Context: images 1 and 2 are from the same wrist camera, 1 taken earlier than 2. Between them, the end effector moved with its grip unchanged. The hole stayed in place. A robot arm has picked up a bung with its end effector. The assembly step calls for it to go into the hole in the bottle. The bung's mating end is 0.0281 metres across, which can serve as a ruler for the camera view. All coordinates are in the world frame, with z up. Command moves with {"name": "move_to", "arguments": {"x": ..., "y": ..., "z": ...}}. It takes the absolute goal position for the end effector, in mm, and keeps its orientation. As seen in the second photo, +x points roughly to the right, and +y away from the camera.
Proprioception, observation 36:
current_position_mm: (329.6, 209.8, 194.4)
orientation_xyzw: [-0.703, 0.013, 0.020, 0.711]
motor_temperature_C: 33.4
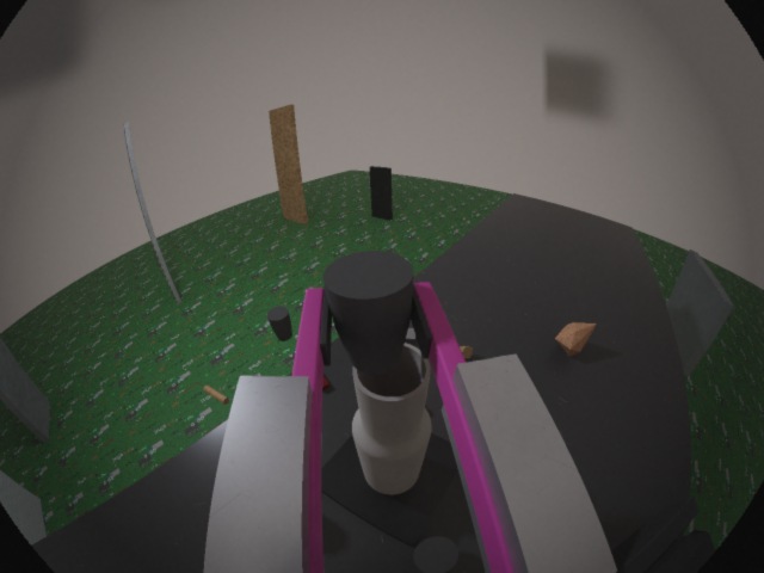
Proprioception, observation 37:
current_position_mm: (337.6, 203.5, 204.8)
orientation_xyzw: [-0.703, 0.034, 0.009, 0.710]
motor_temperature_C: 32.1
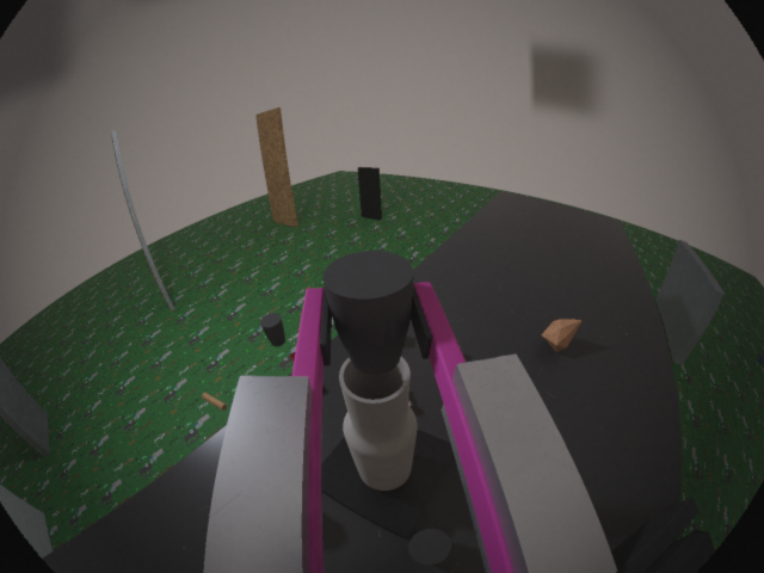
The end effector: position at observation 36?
(329.6, 209.8, 194.4)
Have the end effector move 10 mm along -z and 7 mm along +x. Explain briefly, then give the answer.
Now at (337.6, 203.5, 204.8)
Move by (7.0, 0.0, -10.0)
x: 337.6 + 7.0 = 344.6
y: 203.5 + 0.0 = 203.5
z: 204.8 - 10.0 = 194.8
=> {"name": "move_to", "arguments": {"x": 344.6, "y": 203.5, "z": 194.8}}
